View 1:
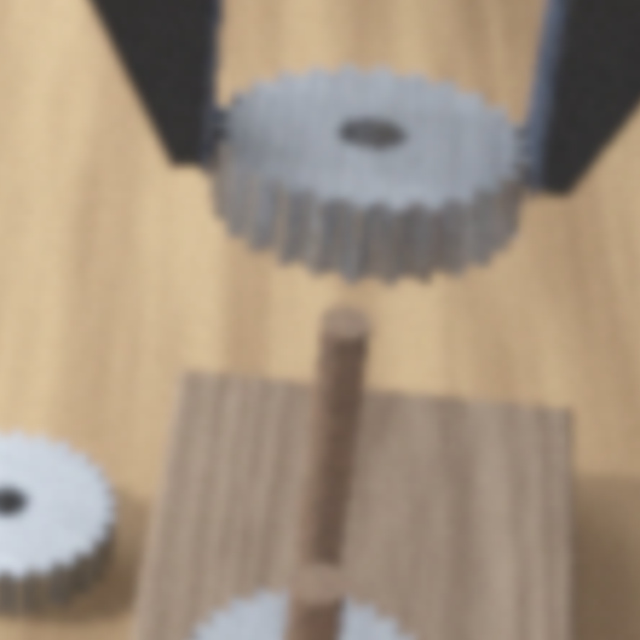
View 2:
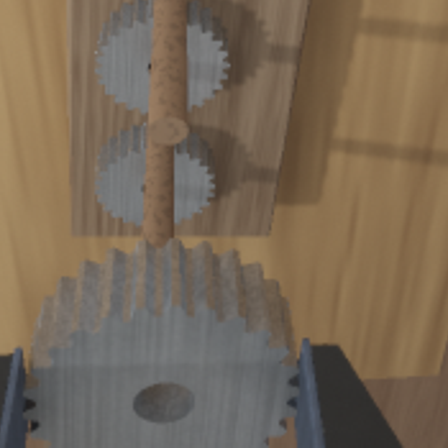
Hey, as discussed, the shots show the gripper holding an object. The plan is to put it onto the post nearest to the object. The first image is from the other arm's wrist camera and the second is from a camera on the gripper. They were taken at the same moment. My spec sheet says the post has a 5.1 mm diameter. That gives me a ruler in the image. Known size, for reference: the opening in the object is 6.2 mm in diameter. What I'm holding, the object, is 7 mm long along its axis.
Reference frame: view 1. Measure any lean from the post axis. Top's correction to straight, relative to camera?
6.4° toward the camera.
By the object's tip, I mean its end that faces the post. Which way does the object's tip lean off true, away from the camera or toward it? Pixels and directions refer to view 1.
Toward
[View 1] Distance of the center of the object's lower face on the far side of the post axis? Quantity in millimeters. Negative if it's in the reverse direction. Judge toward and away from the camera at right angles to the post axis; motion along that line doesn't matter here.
-9
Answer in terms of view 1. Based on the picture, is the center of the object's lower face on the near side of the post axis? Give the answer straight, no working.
Yes
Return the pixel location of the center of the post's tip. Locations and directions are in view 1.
x=346, y=321
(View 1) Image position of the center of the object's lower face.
x=363, y=208
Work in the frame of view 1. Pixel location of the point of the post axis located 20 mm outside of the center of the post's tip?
x=366, y=143
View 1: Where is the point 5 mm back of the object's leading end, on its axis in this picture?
x=369, y=157
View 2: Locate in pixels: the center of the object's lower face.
x=164, y=331
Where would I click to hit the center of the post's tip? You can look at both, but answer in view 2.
x=168, y=131
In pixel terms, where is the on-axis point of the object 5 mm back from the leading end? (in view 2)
x=164, y=379
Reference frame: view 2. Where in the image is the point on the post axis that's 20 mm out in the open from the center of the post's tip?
x=165, y=292
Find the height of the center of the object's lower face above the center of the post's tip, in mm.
19
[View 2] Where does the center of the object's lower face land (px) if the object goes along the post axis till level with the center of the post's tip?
x=167, y=178
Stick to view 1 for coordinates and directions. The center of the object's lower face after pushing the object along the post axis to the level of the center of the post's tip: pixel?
x=343, y=377
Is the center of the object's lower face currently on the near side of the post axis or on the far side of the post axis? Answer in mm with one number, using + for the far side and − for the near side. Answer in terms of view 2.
9
